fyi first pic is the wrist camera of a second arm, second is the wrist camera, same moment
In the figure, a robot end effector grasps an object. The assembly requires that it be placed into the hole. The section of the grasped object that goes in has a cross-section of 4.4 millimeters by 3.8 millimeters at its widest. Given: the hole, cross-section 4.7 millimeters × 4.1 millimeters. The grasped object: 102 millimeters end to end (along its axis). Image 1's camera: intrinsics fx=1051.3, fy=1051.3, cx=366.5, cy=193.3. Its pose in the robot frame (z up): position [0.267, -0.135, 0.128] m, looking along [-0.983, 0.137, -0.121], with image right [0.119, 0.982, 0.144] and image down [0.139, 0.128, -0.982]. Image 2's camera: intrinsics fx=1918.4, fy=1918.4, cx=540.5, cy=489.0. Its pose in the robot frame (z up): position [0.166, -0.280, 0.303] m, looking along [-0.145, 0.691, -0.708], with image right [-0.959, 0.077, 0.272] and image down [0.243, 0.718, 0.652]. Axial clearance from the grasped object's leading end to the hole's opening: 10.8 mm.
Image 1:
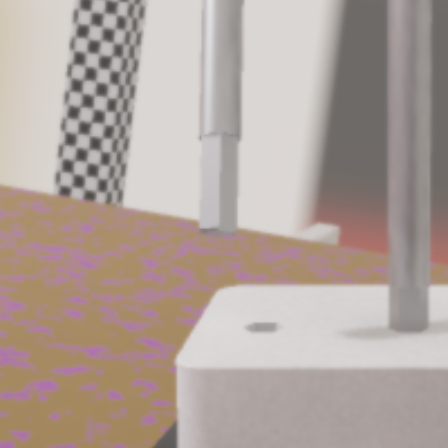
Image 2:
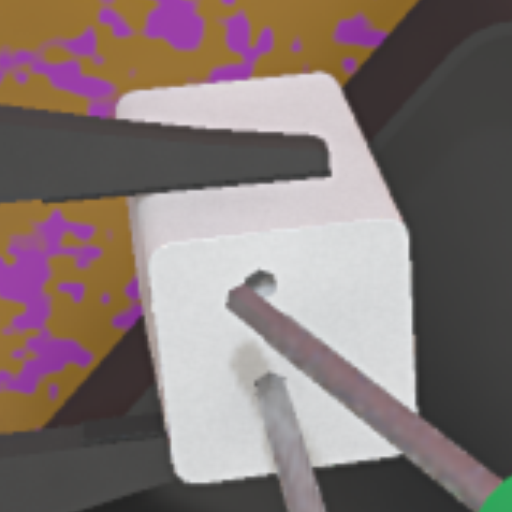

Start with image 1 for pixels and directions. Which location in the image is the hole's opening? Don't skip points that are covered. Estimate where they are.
[264, 327]
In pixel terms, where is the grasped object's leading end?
[218, 233]
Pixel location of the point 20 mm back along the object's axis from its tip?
[222, 48]
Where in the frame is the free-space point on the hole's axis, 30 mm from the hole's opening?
[260, 43]
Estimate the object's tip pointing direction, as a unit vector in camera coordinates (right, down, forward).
[0.01, 0.98, -0.22]
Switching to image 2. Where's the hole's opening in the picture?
[260, 284]
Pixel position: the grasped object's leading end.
[239, 298]
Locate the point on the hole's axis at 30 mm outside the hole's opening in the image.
[296, 400]
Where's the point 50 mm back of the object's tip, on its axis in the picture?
[463, 476]
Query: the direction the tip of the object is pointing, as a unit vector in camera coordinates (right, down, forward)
[-0.58, -0.45, 0.68]
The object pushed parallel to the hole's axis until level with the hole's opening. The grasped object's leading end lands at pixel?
[228, 260]
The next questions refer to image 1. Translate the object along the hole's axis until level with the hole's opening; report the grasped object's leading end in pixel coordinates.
[220, 337]
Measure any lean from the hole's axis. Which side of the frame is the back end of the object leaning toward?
Right
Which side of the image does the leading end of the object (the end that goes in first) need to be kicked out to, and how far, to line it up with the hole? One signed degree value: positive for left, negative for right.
-2°
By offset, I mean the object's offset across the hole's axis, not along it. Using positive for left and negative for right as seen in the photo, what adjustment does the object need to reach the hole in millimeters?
-4.6 mm
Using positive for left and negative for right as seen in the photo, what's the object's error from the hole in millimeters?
+4.6 mm
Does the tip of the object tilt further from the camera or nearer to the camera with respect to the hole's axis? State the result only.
nearer
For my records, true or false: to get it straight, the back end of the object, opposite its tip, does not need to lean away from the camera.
True
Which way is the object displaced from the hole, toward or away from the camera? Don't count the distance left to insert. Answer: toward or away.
toward
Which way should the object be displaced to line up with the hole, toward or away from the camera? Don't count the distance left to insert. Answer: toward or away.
away
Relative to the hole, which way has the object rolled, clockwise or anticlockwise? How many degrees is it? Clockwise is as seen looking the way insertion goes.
clockwise, 20°
